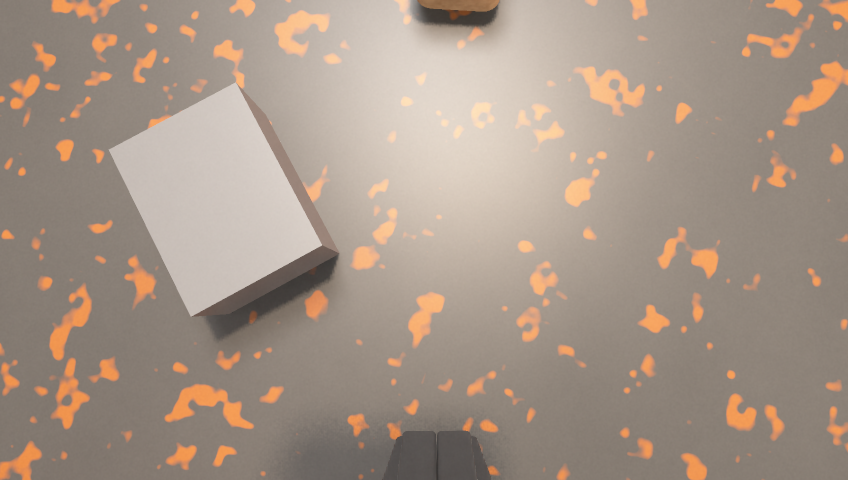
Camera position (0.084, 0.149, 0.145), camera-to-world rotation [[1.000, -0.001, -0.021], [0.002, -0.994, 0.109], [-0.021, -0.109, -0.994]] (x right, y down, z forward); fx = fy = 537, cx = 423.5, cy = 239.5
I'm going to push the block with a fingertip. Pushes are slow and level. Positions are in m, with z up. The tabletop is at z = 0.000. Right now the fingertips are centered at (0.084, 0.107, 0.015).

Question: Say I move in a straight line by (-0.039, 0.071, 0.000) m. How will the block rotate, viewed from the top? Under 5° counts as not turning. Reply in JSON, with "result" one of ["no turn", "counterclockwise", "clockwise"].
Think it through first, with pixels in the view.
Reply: The push goes from (436, 479) to (278, 177).
In the view, it goes mostly up.
The center of mass is at (232, 205). Projected to the push's height, it's at (226, 202).
The push's line passes right of the center of mass.
Pushing up, right of the center of mass, turns it counterclockwise.
Answer: {"result": "counterclockwise"}
